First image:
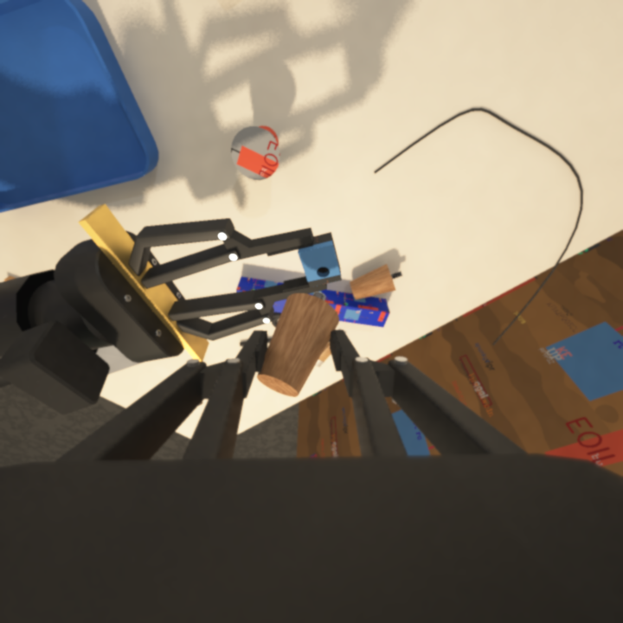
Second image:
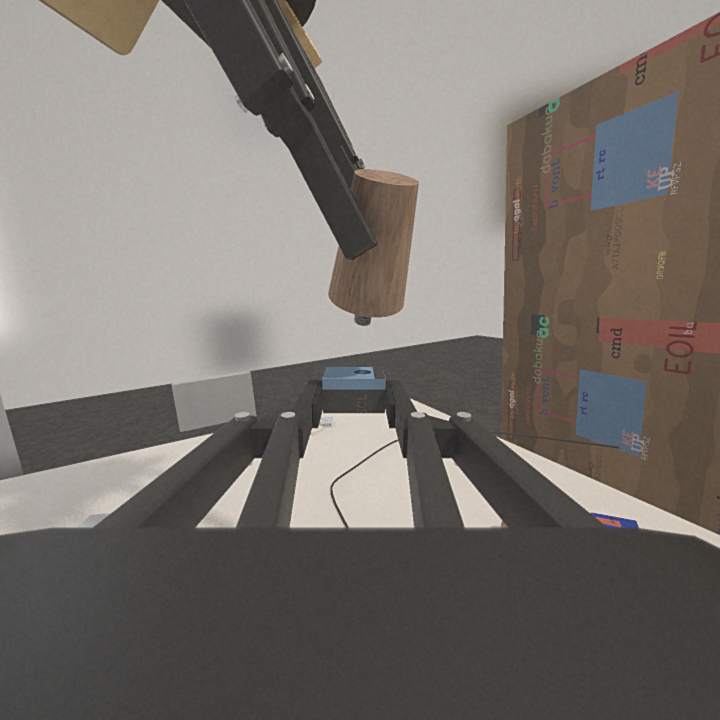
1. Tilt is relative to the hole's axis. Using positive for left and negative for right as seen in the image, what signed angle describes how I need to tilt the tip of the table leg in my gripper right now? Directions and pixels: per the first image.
22°

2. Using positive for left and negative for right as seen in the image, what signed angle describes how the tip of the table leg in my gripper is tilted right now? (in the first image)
-22°

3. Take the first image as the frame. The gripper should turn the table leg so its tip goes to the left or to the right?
So the tip goes to the left.

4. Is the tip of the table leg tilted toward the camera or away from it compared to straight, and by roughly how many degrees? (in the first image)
Toward the camera, 14°

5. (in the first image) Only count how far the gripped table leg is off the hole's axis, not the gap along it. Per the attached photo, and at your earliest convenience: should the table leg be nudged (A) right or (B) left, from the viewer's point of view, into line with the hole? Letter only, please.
A

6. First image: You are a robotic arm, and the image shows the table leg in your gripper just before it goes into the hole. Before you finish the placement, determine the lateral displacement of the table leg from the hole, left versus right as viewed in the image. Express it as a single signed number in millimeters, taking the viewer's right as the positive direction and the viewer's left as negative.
-2.6 mm

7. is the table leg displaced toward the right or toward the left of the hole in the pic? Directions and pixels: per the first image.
toward the left
